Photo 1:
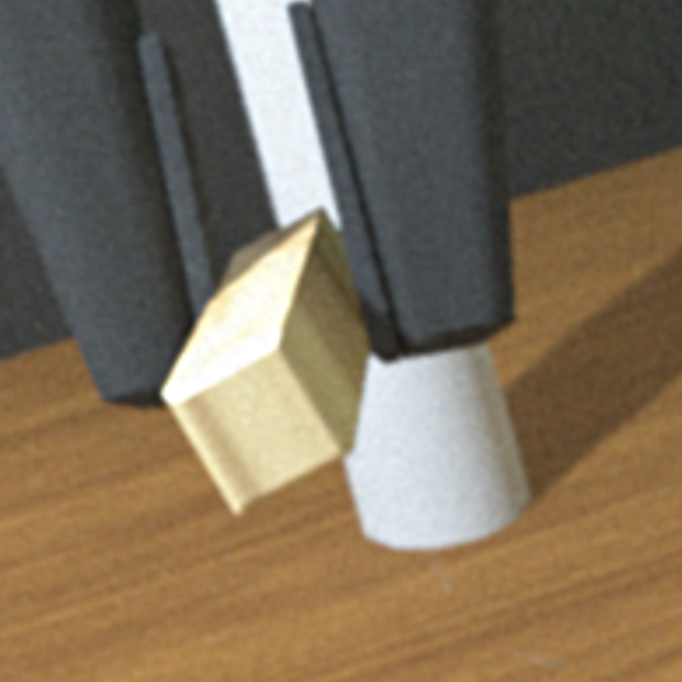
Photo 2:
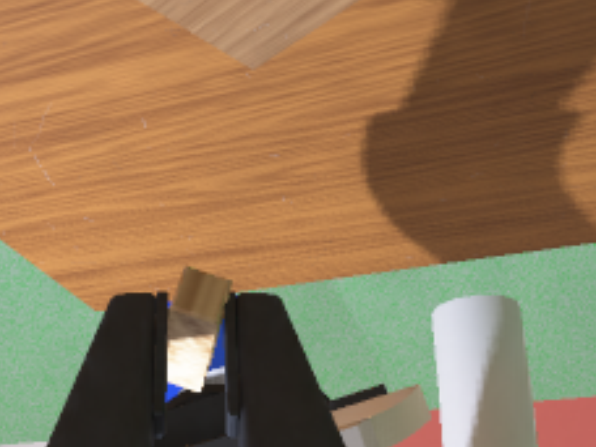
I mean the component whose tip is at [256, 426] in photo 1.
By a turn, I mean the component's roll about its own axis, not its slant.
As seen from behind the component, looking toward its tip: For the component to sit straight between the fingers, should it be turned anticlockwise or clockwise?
anticlockwise
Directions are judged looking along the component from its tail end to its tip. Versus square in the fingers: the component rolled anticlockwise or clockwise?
clockwise
